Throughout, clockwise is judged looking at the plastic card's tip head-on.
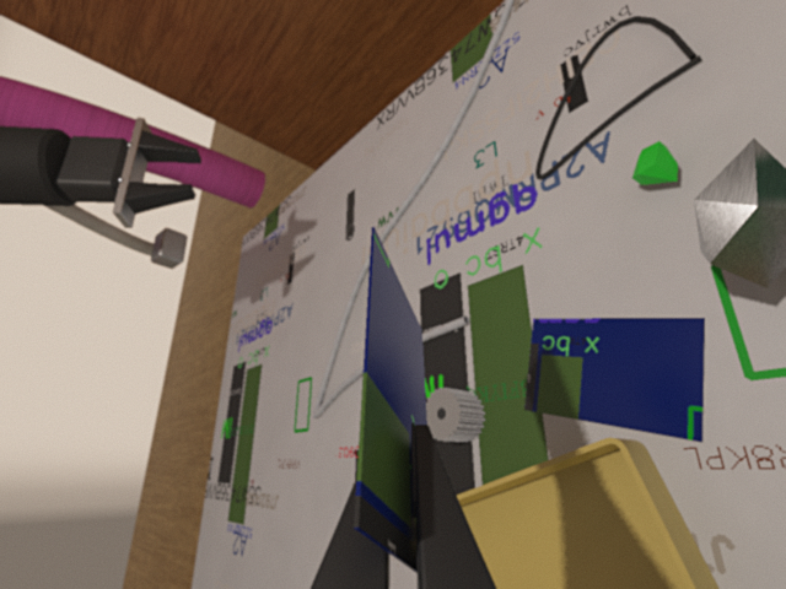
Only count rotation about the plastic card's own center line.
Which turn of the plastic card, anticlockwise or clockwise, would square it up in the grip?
anticlockwise

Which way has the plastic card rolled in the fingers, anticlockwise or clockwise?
clockwise
